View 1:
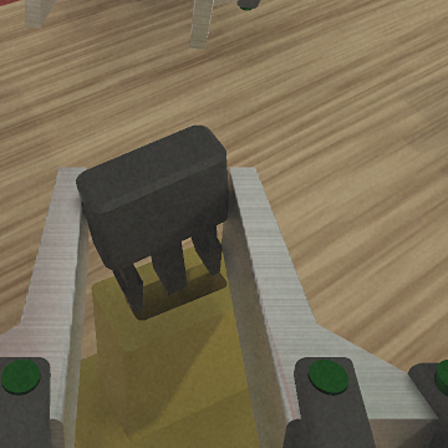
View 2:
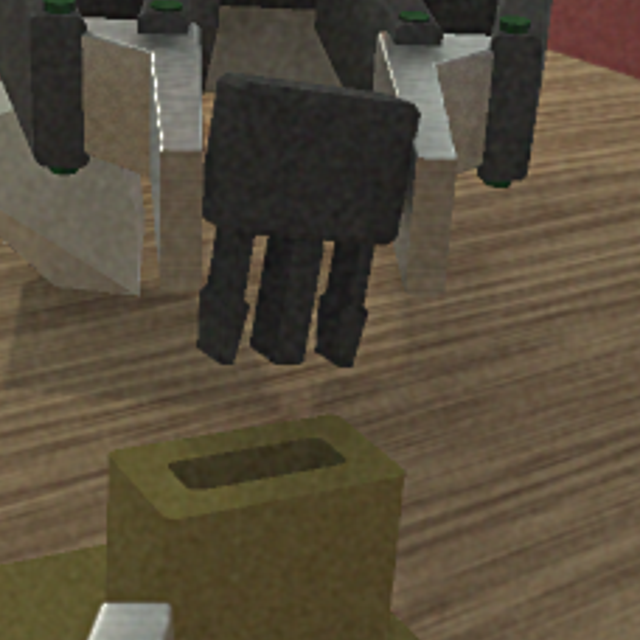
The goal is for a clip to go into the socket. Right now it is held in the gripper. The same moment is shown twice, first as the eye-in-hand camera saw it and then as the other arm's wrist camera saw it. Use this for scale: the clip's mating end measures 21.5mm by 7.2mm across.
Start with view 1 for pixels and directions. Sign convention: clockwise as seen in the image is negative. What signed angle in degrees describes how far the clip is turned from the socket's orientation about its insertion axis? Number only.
-2

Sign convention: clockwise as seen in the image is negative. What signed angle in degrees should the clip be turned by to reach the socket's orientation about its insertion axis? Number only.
2

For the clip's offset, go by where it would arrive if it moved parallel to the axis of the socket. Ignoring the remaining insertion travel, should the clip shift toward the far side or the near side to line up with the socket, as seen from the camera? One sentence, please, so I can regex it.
It should shift toward the far side.

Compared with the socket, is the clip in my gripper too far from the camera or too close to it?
It's too close to the camera.

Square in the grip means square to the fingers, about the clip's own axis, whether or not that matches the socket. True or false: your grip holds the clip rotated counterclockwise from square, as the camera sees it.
True

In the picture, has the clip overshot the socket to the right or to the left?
It has overshot to the left.

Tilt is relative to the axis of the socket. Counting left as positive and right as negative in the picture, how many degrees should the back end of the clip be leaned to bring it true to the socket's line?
-6°

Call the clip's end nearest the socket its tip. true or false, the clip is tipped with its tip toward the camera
false

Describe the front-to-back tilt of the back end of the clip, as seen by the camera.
Leaning toward the camera
